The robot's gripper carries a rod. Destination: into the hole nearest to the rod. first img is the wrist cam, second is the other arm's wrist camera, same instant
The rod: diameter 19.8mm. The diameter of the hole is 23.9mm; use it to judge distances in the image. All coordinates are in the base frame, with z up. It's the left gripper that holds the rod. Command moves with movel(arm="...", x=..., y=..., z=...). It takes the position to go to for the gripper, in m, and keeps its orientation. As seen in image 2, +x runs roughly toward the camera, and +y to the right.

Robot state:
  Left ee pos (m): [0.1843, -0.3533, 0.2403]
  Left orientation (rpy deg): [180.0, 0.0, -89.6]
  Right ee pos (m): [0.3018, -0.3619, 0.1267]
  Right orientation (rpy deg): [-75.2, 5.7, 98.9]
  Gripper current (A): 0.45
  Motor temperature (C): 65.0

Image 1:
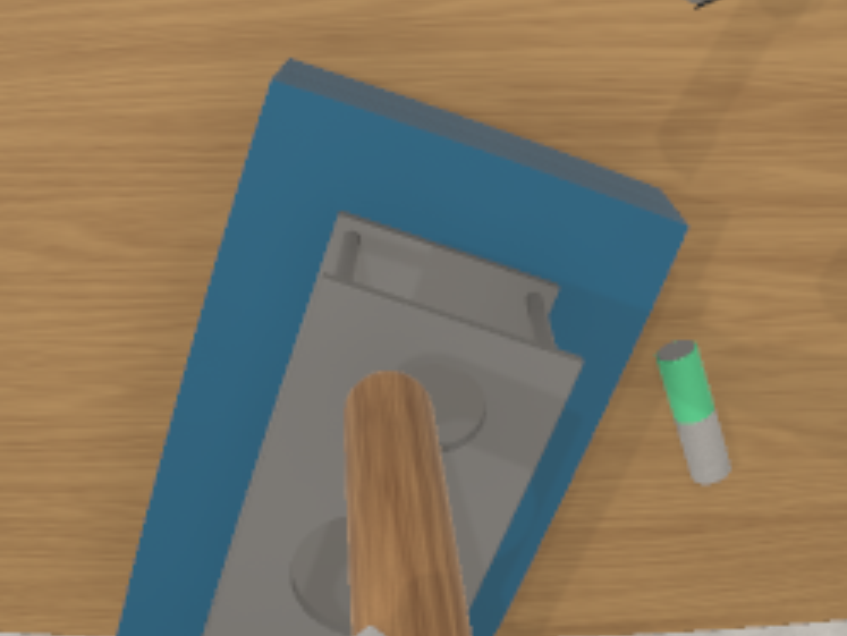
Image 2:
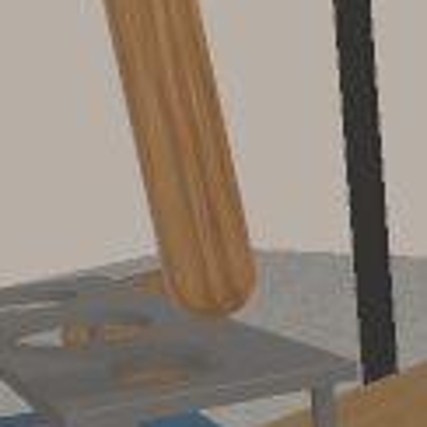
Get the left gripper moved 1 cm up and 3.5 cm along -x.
movel(arm="left", x=0.1493, y=-0.3533, z=0.2503)
